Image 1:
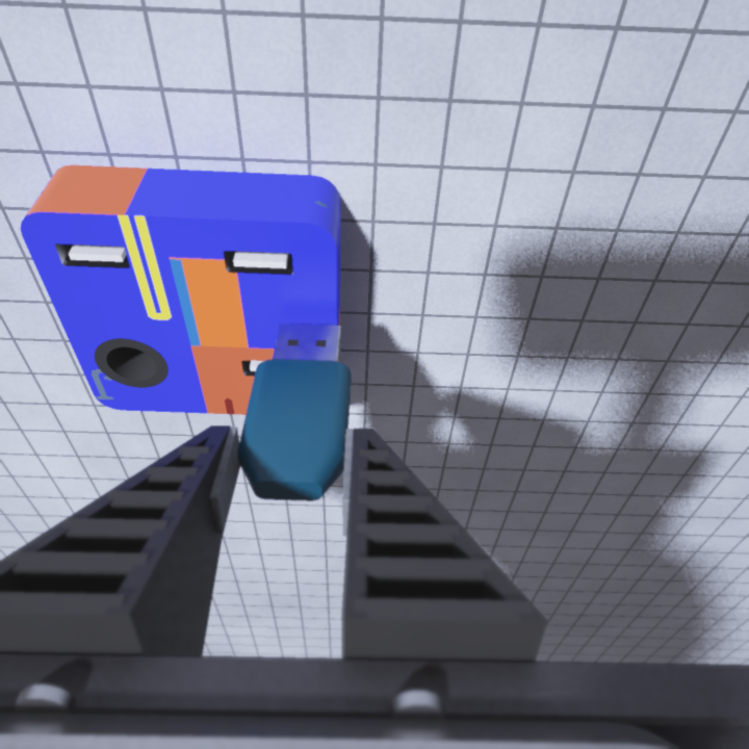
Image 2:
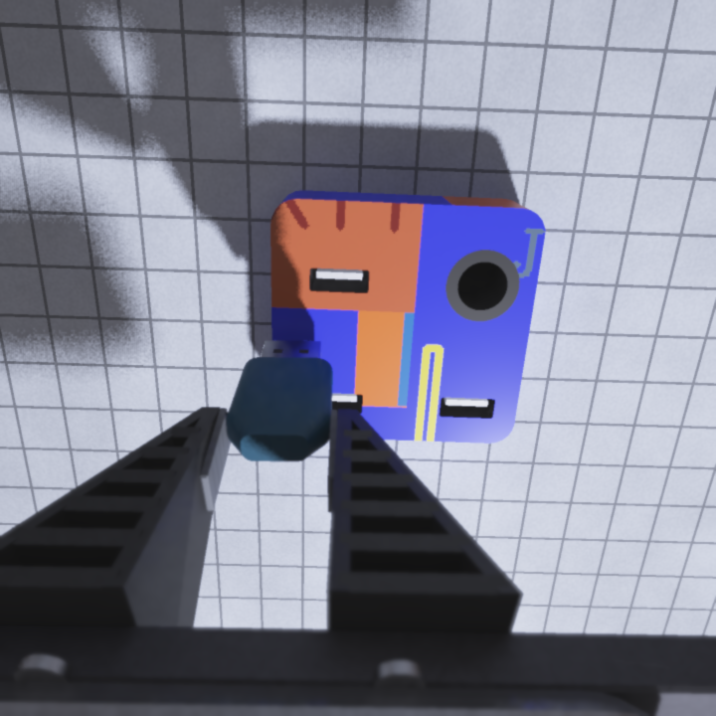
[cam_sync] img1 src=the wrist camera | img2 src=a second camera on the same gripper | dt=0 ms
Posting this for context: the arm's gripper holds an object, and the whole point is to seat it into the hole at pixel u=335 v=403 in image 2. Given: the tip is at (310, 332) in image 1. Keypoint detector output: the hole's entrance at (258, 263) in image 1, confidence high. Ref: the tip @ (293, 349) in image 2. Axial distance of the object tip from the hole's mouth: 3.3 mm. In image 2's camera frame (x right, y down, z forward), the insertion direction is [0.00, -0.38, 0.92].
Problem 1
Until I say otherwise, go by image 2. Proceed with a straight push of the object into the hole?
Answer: No. Tilt the object's tail end 3.1° toward the camera, pivoting on its tip. Shift the object 10.8 mm right and 12.9 mm away from the camera. Then slide it straight in.
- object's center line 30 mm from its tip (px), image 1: (293, 451)
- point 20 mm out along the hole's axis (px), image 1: (242, 338)
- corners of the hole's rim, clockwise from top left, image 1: (222, 250), (292, 253), (293, 275), (226, 272)
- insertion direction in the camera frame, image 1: [0.02, -0.75, 0.67]
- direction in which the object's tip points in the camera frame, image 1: [0.03, -0.71, 0.71]
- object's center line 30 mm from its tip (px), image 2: (279, 422)
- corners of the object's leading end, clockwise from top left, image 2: (264, 339), (321, 340), (321, 359), (265, 359)
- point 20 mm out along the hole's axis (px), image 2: (332, 448)
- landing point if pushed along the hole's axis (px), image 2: (294, 344)
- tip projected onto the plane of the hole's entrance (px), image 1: (311, 321)
